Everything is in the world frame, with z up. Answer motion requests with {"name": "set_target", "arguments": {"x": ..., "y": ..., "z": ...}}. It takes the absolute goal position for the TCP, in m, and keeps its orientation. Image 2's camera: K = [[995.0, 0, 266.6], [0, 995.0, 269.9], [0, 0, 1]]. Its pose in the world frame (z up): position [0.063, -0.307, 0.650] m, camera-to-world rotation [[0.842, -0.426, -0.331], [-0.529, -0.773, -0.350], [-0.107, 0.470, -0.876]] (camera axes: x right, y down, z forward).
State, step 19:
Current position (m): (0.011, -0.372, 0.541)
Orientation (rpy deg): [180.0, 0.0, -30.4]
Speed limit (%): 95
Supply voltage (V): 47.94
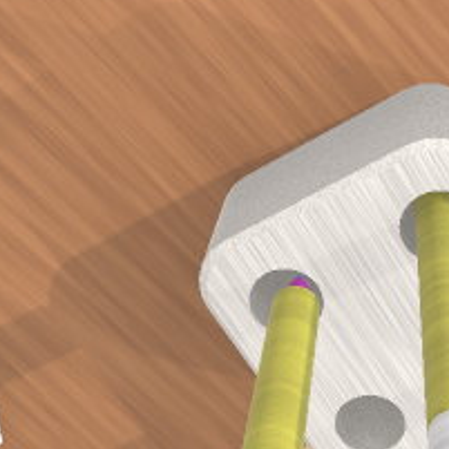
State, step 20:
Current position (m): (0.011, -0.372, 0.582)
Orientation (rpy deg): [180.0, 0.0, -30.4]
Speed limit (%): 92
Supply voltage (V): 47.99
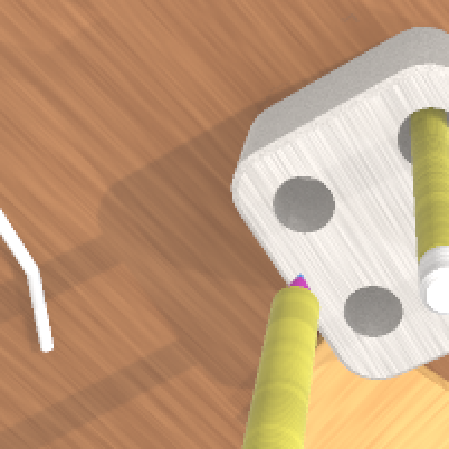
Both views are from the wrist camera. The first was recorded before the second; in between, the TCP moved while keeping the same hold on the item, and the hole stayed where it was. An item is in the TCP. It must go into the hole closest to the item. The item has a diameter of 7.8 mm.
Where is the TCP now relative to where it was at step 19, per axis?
(0.000, 0.000, 0.041)
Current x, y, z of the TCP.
(0.011, -0.372, 0.582)
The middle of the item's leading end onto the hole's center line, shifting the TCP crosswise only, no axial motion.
{"name": "set_target", "arguments": {"x": 0.005, "y": -0.376, "z": 0.582}}
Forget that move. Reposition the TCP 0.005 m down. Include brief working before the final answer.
Now at (0.011, -0.372, 0.582)
Move by (0.000, 0.000, -0.005)
x: 0.011 + 0.000 = 0.011
y: -0.372 + 0.000 = -0.372
z: 0.582 - 0.005 = 0.577
=> {"name": "set_target", "arguments": {"x": 0.011, "y": -0.372, "z": 0.577}}
